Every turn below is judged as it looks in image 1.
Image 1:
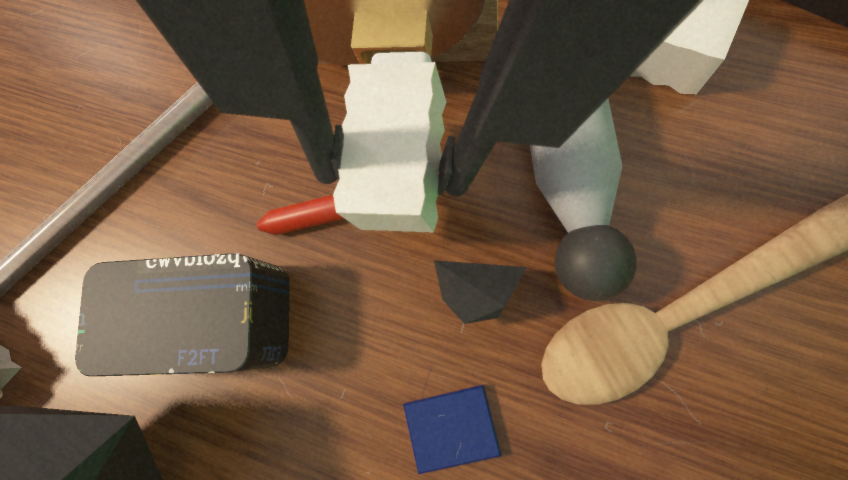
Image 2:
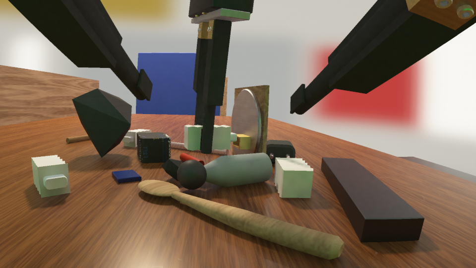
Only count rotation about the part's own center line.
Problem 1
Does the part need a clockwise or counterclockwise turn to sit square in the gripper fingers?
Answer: clockwise
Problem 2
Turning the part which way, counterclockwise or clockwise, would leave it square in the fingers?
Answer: clockwise
